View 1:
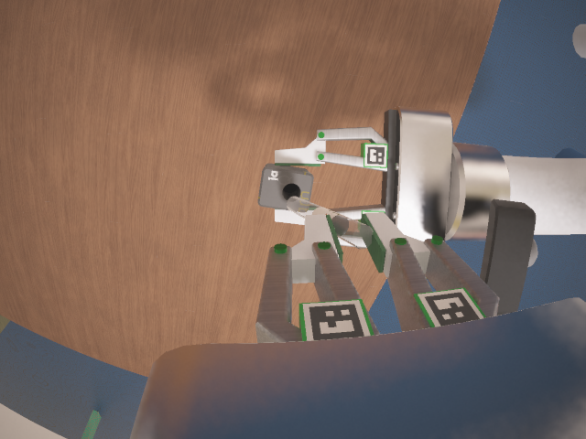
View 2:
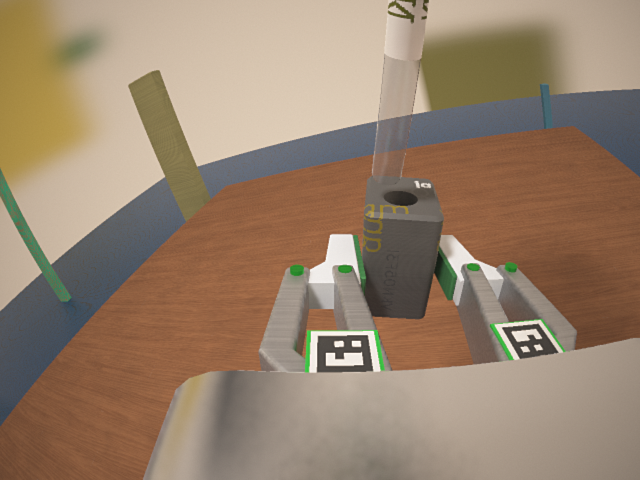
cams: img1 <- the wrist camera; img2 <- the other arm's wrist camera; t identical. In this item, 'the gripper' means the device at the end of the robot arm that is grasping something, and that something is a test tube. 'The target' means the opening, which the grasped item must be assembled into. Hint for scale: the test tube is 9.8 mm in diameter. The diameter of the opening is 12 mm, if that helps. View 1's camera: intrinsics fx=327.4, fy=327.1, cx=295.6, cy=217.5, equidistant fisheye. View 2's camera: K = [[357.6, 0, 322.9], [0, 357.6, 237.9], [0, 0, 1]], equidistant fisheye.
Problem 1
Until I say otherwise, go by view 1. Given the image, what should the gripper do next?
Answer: Swing the test tube's tail end 16° to the left, pivoting on its tip. Shift the test tube 1 mm to the left and 6 mm toward the top of the picture. Then push it straight in.

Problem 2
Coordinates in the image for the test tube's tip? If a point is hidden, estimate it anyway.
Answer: (293, 203)

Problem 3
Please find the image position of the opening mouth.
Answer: (291, 192)

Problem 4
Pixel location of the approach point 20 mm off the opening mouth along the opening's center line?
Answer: (292, 197)

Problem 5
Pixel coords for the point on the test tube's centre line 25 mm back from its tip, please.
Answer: (308, 210)

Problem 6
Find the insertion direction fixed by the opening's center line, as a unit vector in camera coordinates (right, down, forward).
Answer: [-0.05, -0.22, 0.97]

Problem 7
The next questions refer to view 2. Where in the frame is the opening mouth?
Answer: (400, 198)

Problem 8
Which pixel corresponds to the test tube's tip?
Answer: (386, 176)

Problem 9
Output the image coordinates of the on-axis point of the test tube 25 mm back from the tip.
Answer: (395, 109)

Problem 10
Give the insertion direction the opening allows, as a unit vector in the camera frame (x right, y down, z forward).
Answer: [0.02, 0.85, 0.53]

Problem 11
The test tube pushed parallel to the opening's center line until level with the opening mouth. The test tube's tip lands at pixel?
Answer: (384, 199)

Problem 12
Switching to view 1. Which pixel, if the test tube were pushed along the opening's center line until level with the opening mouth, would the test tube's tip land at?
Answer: (292, 201)
